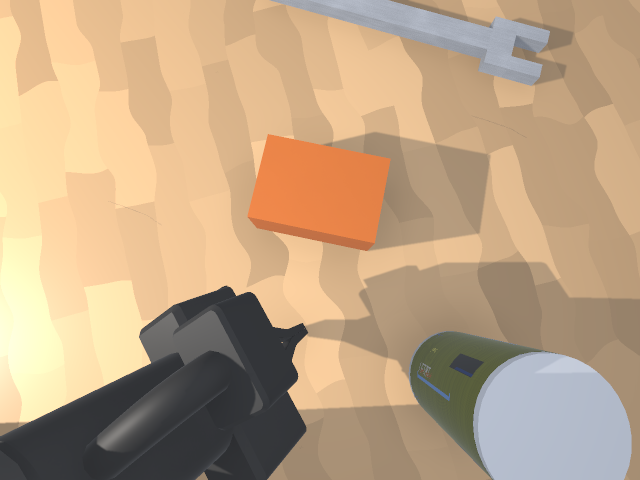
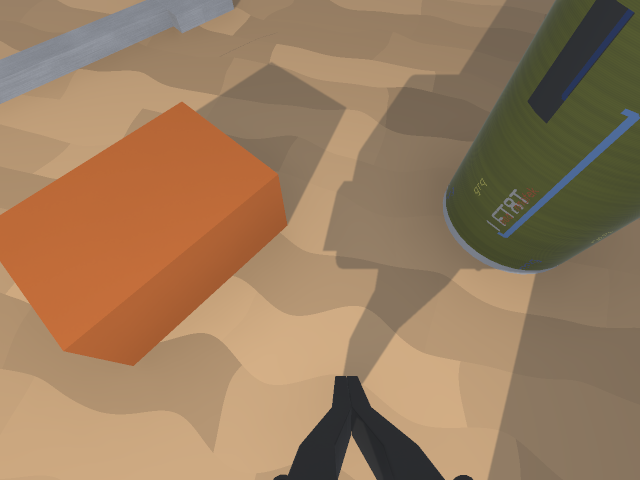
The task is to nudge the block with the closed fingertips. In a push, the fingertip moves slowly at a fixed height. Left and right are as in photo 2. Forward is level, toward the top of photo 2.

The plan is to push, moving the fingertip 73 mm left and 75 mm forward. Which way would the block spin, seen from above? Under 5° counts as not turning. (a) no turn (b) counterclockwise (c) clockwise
b
